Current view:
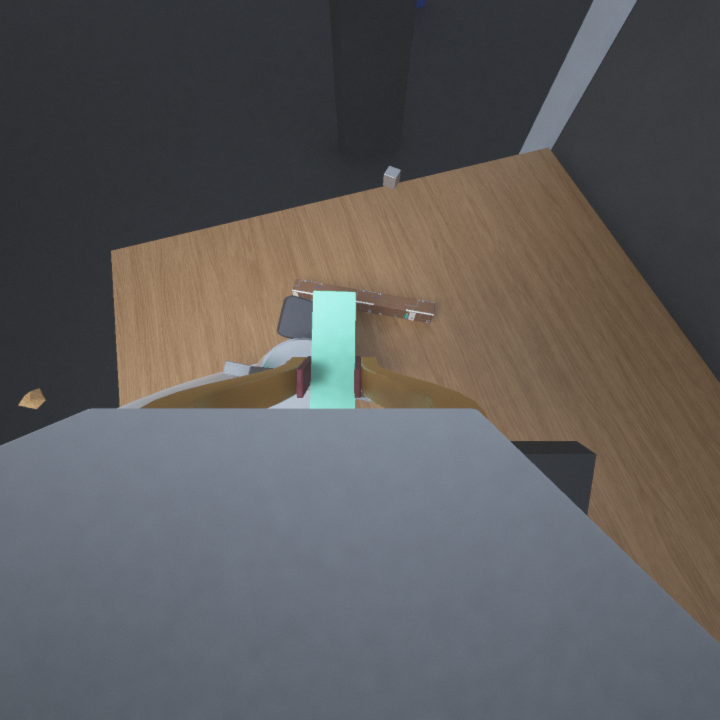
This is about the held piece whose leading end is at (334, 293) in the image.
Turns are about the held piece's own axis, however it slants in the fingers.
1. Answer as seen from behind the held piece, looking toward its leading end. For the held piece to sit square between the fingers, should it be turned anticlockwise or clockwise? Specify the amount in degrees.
5° anticlockwise
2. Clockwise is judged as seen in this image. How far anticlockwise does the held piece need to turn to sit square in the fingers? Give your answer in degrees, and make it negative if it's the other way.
5
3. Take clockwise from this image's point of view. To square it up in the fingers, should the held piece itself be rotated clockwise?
No
